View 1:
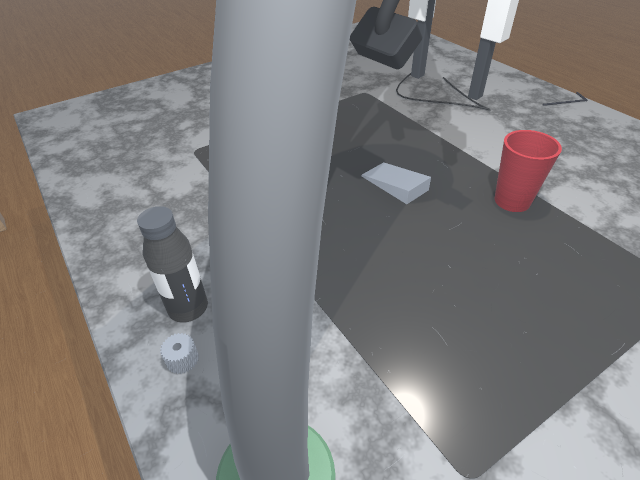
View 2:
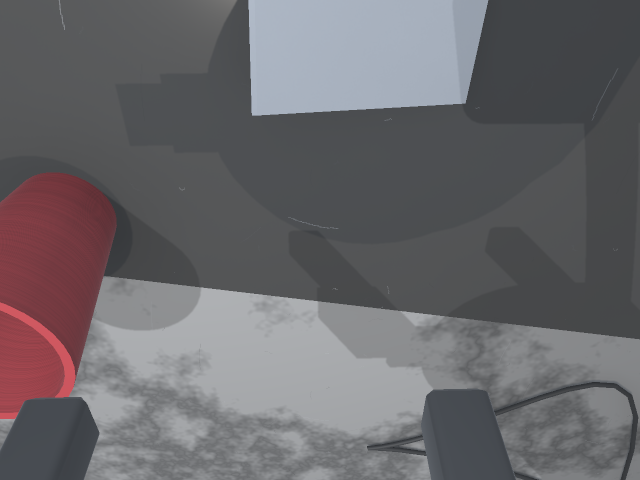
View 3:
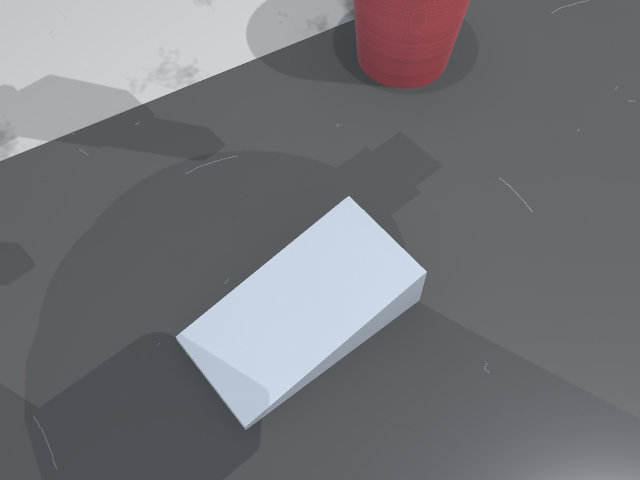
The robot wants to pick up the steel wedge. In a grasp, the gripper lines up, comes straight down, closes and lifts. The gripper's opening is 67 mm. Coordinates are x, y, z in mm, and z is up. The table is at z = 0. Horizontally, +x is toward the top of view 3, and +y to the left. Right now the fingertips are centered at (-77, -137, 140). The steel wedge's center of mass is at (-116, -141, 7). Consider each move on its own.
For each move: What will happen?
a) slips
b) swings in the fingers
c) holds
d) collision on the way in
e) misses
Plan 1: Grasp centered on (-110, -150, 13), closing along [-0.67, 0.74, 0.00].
a
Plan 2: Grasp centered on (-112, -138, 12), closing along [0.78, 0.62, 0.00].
c
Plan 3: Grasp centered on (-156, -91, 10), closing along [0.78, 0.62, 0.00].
e
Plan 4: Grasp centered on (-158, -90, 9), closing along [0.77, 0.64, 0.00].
e
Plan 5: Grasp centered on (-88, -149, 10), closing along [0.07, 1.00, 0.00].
a
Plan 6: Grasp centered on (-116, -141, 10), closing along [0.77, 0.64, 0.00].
c
